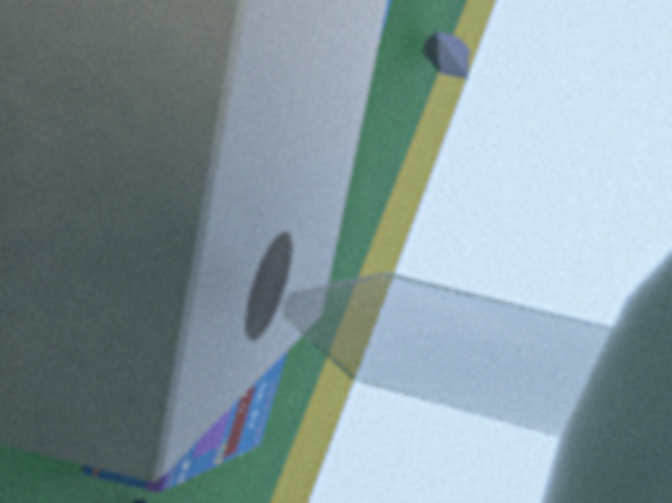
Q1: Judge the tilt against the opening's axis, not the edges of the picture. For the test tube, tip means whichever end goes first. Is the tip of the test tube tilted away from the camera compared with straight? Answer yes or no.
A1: yes
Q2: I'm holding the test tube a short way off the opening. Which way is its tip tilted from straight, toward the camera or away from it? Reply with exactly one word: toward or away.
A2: away
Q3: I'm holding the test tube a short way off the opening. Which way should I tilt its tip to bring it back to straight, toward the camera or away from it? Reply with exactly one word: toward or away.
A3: toward
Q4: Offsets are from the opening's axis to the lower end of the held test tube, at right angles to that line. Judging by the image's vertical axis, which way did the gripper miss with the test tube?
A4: Down
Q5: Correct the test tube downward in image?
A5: No
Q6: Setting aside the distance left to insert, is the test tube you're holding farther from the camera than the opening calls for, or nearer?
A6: Nearer
